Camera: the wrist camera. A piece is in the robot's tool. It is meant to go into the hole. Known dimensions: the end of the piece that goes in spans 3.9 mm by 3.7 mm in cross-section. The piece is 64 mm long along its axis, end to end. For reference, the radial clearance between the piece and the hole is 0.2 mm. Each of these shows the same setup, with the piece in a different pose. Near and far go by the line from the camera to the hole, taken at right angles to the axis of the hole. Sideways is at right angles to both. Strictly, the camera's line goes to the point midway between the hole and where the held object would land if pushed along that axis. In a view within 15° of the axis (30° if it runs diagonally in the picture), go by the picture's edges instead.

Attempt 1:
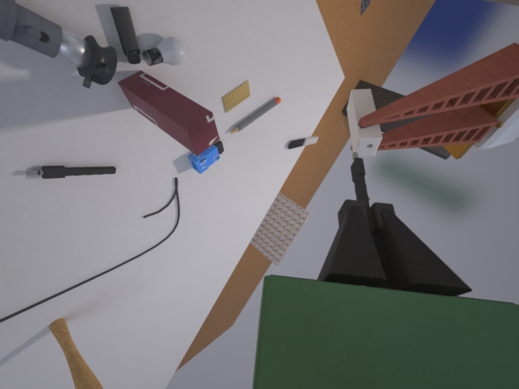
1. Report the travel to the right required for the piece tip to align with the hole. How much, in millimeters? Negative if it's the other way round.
10.4
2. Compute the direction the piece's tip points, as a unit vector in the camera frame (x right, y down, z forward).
[0.13, -0.80, 0.58]
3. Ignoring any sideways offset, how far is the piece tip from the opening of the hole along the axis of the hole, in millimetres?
2.9 mm

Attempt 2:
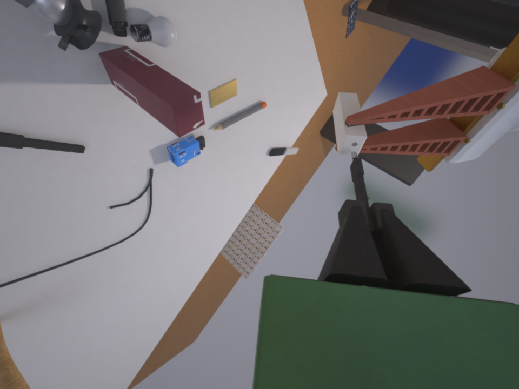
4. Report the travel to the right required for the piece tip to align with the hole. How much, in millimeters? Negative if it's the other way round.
1.5
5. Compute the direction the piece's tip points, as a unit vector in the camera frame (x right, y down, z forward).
[0.11, -0.81, 0.58]
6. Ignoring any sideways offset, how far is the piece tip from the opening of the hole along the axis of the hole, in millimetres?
4.9 mm

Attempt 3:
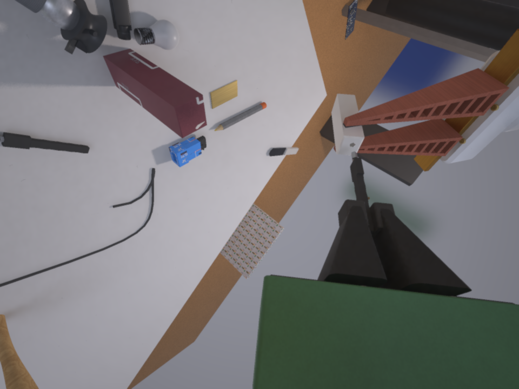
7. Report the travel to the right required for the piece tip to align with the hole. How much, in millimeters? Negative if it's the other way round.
0.0
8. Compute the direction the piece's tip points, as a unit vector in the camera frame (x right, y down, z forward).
[0.11, -0.81, 0.58]
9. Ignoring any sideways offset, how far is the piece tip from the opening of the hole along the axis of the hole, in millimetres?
8.4 mm

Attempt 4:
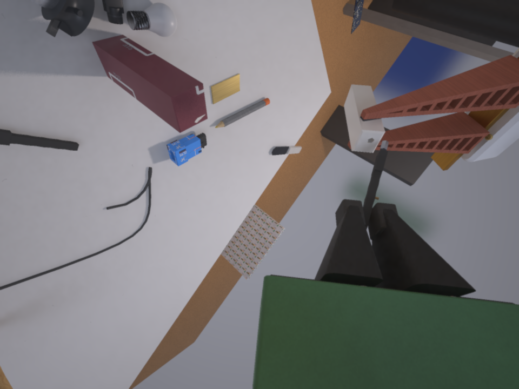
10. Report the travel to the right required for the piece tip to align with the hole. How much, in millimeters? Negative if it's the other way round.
-8.0
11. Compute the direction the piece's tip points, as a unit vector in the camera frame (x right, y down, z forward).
[0.36, -0.90, 0.24]
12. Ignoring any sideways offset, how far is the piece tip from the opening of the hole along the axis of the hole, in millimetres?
1.6 mm

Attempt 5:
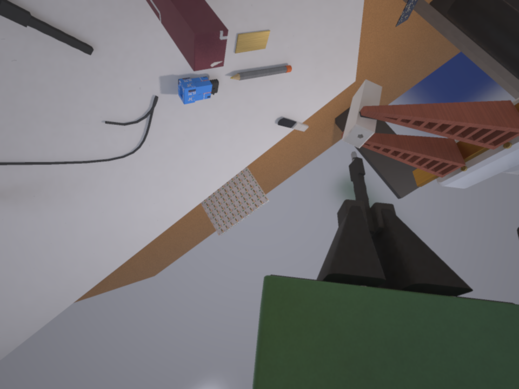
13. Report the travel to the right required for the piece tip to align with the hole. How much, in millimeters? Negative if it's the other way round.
2.2
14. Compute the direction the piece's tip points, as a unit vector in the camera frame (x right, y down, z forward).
[0.11, -0.81, 0.58]
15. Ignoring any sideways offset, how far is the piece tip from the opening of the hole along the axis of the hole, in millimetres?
12.1 mm

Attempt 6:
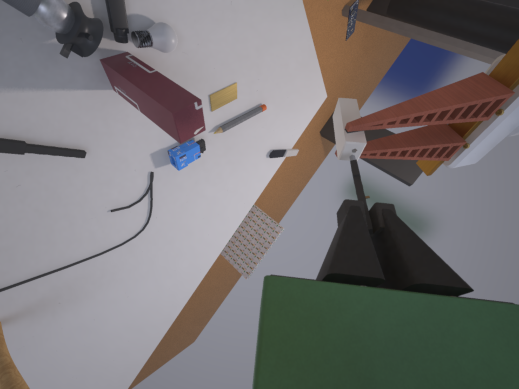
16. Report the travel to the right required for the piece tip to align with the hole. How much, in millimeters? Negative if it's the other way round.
2.1
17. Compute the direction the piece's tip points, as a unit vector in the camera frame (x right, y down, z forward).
[0.11, -0.77, 0.63]
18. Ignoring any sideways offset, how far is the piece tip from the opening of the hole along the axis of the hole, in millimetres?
2.3 mm

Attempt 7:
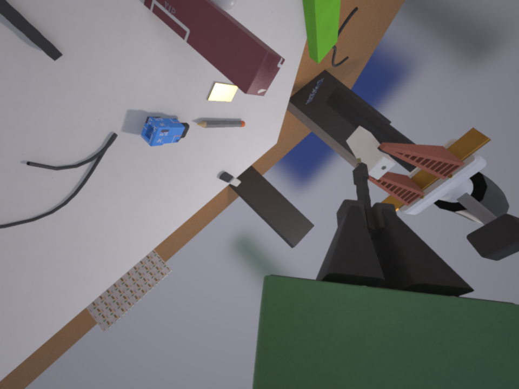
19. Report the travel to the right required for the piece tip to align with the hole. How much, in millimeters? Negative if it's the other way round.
11.6
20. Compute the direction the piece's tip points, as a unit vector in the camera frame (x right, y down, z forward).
[0.20, -0.72, 0.66]
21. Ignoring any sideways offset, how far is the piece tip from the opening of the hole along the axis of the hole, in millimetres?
8.9 mm

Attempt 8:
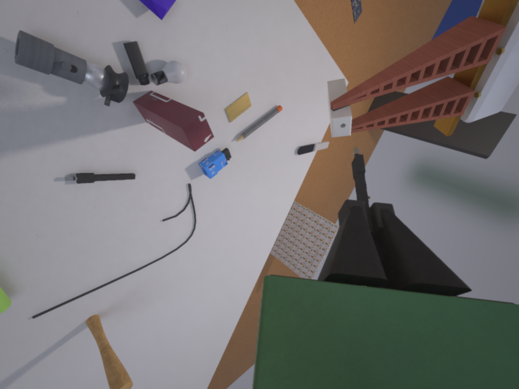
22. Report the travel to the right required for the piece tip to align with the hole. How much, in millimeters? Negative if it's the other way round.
-6.0
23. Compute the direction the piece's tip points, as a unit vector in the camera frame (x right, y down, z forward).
[0.11, -0.86, 0.50]
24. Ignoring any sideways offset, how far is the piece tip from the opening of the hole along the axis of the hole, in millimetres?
26.3 mm
